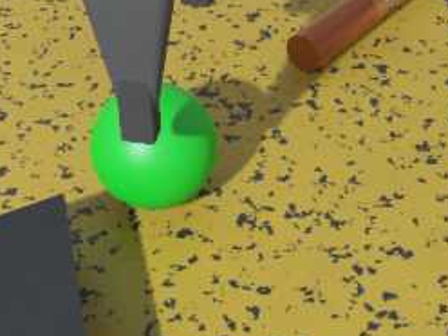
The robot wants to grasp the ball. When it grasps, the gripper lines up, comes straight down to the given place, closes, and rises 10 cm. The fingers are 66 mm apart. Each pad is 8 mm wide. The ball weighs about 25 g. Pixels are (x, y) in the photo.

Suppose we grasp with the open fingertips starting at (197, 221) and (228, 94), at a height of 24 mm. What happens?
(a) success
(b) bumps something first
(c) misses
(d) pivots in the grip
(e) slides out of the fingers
e
